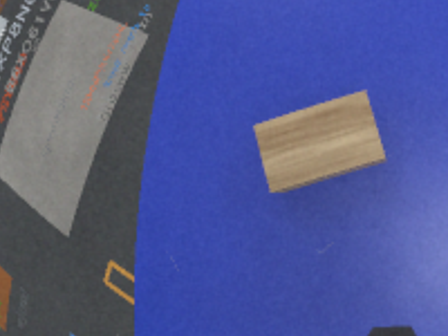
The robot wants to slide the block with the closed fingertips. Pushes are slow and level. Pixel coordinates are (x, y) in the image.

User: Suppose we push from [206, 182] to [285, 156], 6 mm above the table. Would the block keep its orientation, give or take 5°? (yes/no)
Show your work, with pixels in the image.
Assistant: In the image, it goes mostly right.
The center of mass is at [321, 143].
The push's line passes through the center of mass.
Pushing right, through the center of mass, slides it with almost no turn.
Answer: yes
